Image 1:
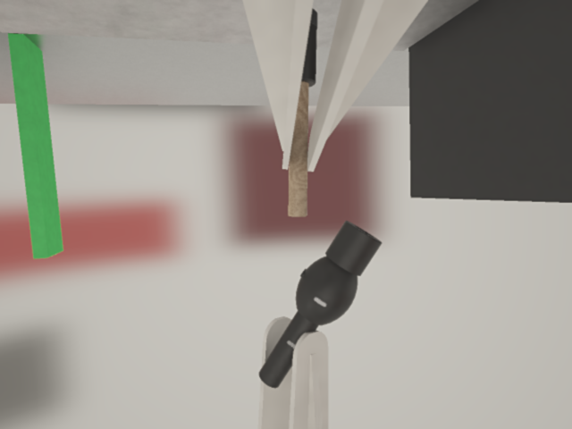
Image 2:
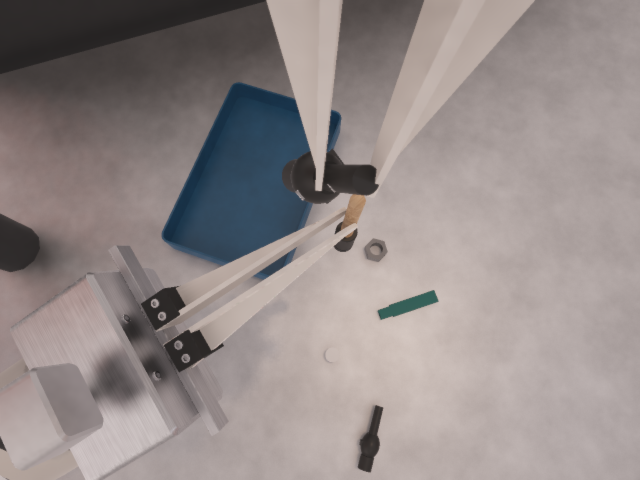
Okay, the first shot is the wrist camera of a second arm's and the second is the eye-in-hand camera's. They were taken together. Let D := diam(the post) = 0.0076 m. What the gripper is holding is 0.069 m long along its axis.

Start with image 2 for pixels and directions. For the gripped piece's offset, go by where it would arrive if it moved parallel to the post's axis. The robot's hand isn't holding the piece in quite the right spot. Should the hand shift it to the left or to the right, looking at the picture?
It should shift it to the right.
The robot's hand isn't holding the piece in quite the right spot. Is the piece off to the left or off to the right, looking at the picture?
It's off to the left.
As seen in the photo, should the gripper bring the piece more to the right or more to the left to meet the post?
It should bring it more to the right.
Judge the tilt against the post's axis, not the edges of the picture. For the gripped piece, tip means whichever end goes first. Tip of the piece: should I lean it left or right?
Right.
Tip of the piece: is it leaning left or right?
Left.
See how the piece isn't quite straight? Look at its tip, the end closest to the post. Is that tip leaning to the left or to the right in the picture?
Left
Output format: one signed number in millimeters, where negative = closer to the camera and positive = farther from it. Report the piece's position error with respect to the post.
6.3
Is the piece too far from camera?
Yes
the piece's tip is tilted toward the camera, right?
no
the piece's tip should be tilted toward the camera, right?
yes
